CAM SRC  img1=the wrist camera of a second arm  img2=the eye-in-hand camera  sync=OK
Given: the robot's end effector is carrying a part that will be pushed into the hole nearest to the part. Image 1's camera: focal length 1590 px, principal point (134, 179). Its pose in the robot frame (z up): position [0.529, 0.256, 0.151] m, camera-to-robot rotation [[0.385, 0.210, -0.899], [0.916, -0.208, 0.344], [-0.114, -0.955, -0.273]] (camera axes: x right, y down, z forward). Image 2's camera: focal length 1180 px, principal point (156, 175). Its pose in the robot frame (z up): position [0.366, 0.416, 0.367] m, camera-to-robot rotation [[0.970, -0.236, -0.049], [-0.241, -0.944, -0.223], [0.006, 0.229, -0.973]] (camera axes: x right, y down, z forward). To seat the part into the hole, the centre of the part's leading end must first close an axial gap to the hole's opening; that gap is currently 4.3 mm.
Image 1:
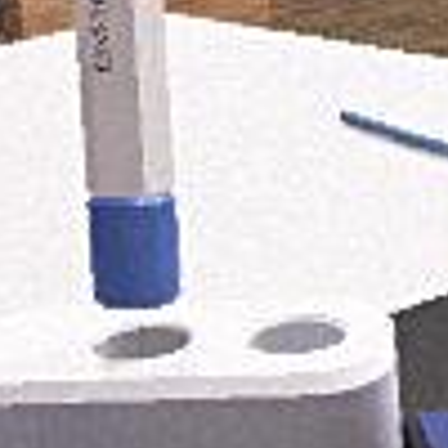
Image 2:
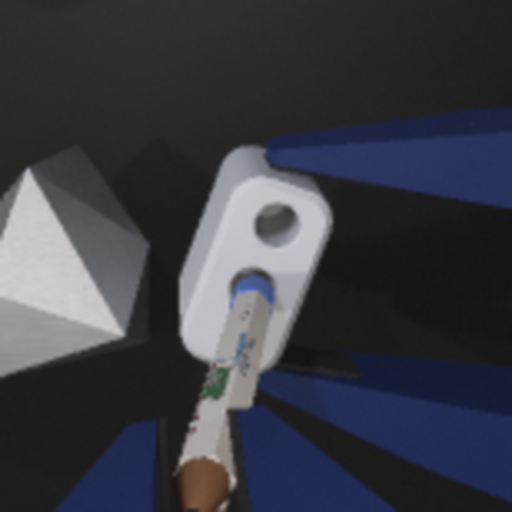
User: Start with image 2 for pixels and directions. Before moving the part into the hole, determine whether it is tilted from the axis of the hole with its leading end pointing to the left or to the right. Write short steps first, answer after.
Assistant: Leading end at (254, 295)
50 mm back along its center line: (237, 356)
If it were straight, that would be at (273, 373)
The difference has a component of 30.4 px to the left
At about 4.82 px/mm, that's 30.4 / 4.82 = 6.3 mm
Its back end leans asin(6.3 / 50) = 7° that way, so its leading end points to the right
Final answer: Right

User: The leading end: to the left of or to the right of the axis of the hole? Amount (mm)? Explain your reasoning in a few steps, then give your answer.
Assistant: Leading end at (254, 295), hole at (253, 290)
Gap along the axis ≈ 4.3 mm
Pushed straight in, it lands at (253, 290)
Its miss has a component of 0.1 px to the left
Scale that way ≈ 3.96 px/mm
Offset = 0.1 / 3.96 = 0.0 mm
Final answer: 0.0 mm

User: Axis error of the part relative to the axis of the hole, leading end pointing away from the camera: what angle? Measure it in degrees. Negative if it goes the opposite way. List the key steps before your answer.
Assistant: Leading end at (254, 295)
50 mm back along its center line: (237, 356)
If it were straight, that would be at (273, 373)
The difference has a component of 23.0 px nearer to the camera
At about 4.48 px/mm, that's 23.0 / 4.48 = 5.1 mm
Its back end leans asin(5.1 / 50) = 6° that way, so its leading end points further from the camera
Final answer: 6
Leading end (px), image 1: (138, 304)
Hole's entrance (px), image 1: (142, 339)
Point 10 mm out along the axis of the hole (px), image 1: (132, 257)
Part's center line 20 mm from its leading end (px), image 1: (126, 131)
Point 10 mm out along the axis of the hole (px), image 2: (256, 303)
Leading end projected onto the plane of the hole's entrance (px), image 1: (142, 339)
